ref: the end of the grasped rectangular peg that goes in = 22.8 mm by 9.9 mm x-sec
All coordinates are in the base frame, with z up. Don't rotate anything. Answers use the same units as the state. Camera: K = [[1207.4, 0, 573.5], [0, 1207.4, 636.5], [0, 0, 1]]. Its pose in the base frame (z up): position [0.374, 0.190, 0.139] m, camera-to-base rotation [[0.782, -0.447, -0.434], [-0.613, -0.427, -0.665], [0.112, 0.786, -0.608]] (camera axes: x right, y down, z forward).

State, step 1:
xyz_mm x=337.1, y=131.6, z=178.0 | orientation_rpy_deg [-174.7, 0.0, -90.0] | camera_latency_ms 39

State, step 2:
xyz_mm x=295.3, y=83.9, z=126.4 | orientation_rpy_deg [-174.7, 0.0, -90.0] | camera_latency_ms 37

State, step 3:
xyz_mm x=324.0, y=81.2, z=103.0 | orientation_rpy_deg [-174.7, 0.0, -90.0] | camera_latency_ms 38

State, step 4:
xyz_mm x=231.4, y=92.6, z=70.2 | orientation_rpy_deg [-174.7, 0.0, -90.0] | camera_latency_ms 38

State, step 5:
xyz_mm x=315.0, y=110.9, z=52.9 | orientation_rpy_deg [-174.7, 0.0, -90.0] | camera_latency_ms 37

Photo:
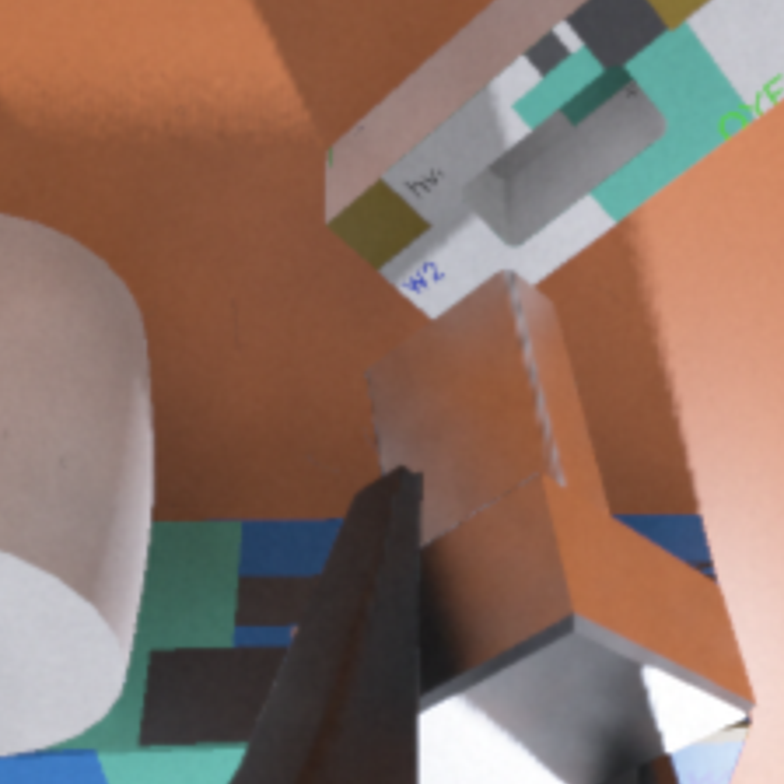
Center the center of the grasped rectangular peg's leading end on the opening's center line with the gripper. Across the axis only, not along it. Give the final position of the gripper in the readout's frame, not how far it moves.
x=336.1, y=116.4, z=52.9

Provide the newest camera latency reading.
37 ms

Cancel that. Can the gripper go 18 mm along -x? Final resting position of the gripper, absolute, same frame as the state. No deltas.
x=297.0, y=110.9, z=52.9

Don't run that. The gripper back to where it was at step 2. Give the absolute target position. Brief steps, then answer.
Now at x=315.0, y=110.9, z=52.9
Move by x=-19.7, y=-27.0, z=73.5
x: 315.0 - 19.7 = 295.3
y: 110.9 - 27.0 = 83.9
z: 52.9 + 73.5 = 126.4
Answer: x=295.3, y=83.9, z=126.4
